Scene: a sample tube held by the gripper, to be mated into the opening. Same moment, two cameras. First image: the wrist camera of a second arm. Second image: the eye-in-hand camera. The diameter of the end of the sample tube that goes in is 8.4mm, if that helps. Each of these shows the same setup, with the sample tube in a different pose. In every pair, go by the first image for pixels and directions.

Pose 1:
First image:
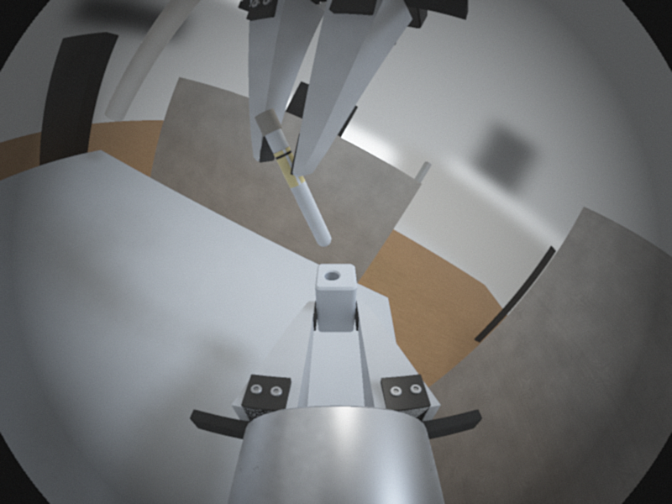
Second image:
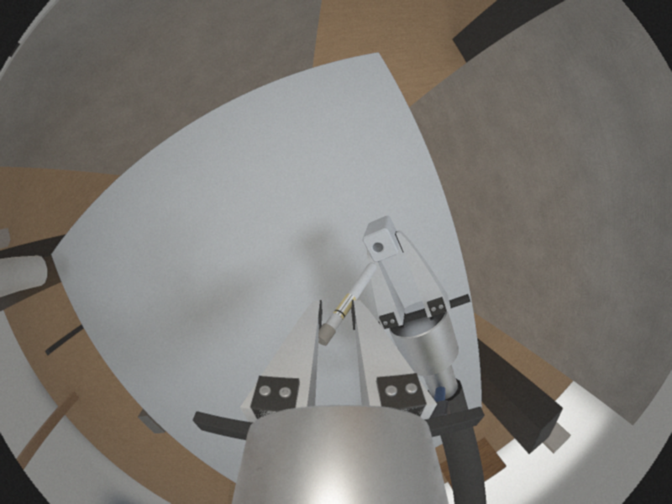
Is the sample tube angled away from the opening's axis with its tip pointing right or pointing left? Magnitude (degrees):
right, 21°

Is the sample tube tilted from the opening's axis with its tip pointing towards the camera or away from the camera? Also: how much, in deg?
away, 2°

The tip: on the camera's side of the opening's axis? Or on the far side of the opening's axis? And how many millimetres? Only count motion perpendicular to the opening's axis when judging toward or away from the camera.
camera's side, 3.2 mm

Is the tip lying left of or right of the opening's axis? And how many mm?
left, 2.8 mm

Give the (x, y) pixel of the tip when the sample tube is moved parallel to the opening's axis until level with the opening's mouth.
[327, 278]

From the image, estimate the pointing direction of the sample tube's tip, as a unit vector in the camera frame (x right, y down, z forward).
[0.36, 0.78, 0.51]

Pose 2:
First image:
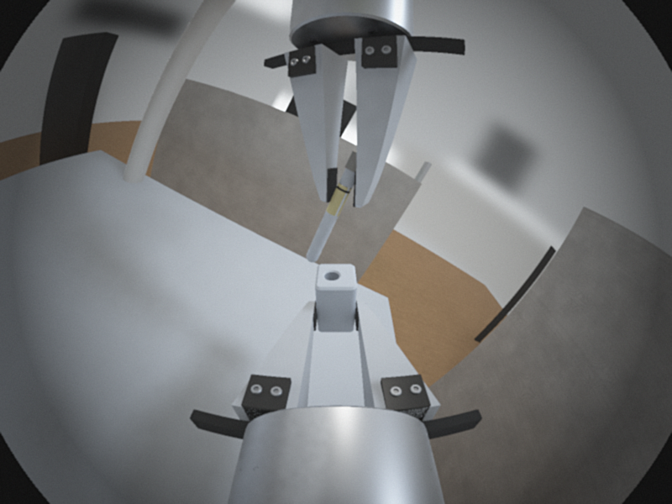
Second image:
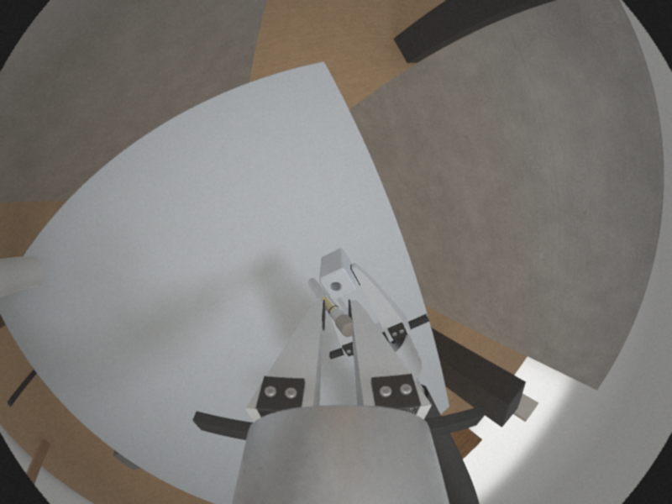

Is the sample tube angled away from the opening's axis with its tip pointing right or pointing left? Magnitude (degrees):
left, 24°

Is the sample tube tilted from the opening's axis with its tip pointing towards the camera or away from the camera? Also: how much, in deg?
away, 3°

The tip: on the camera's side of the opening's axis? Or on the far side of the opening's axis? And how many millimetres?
far side, 16.9 mm

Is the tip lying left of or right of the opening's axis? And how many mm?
left, 13.9 mm

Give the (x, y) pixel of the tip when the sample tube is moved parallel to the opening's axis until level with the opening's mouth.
[310, 261]

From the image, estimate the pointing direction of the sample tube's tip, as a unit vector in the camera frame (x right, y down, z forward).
[-0.40, 0.78, 0.47]
